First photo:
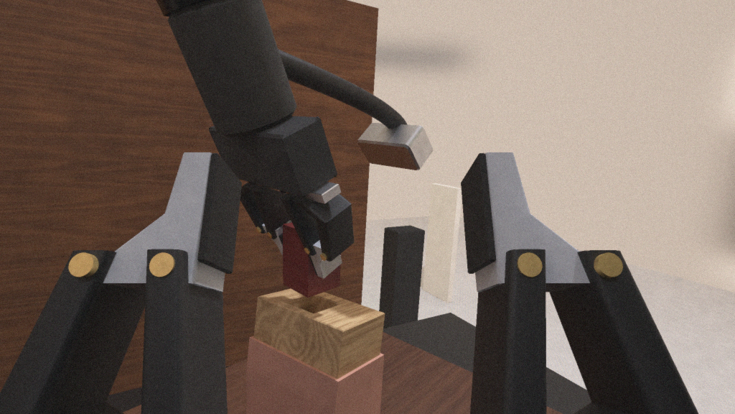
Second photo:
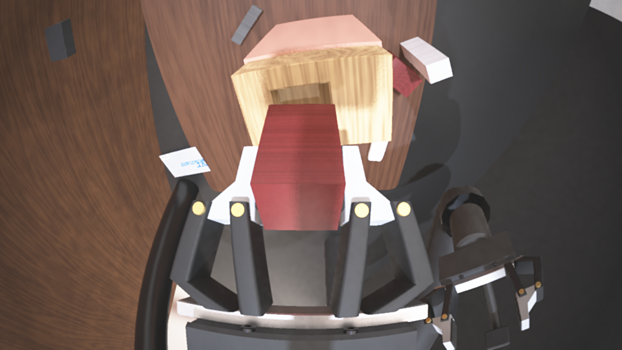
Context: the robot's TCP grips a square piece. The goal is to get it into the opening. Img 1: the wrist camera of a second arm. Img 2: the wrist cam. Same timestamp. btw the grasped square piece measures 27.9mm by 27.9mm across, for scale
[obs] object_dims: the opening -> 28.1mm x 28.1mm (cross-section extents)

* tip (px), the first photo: (311, 285)
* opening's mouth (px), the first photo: (311, 302)
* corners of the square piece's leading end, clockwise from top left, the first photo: (283, 284), (314, 274), (339, 286), (307, 297)
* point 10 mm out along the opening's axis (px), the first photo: (313, 288)
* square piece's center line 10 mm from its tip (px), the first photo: (311, 271)
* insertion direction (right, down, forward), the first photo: [-0.11, 0.99, 0.08]
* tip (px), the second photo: (302, 129)
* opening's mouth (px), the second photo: (303, 113)
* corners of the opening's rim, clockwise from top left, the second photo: (270, 91), (328, 83), (334, 134), (282, 140)
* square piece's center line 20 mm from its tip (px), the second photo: (301, 160)
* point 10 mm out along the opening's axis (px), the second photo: (302, 122)
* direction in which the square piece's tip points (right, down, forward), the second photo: [0.00, -0.75, 0.66]
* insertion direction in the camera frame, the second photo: [0.04, -0.64, 0.76]
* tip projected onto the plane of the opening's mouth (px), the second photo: (304, 117)
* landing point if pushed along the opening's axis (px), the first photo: (309, 303)

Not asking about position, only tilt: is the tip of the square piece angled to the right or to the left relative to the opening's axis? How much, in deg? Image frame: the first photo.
5 degrees right

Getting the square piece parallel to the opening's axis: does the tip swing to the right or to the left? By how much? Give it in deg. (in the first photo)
5 degrees left

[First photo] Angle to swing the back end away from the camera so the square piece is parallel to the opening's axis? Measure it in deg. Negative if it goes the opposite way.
+7

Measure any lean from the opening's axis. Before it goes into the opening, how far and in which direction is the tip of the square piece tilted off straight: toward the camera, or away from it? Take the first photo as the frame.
7° away from the camera

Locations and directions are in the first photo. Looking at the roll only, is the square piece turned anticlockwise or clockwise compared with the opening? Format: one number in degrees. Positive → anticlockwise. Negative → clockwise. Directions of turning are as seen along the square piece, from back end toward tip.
-9

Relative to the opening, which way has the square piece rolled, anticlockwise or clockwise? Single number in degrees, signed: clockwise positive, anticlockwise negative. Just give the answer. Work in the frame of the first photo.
+9

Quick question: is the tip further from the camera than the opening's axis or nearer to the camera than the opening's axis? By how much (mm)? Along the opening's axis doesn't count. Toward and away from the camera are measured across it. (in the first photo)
1.9 mm nearer

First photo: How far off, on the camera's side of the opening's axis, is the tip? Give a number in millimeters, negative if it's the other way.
+1.9

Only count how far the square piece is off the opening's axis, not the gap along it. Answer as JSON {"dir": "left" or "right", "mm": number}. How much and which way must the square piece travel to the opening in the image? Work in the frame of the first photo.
{"dir": "right", "mm": 1.6}
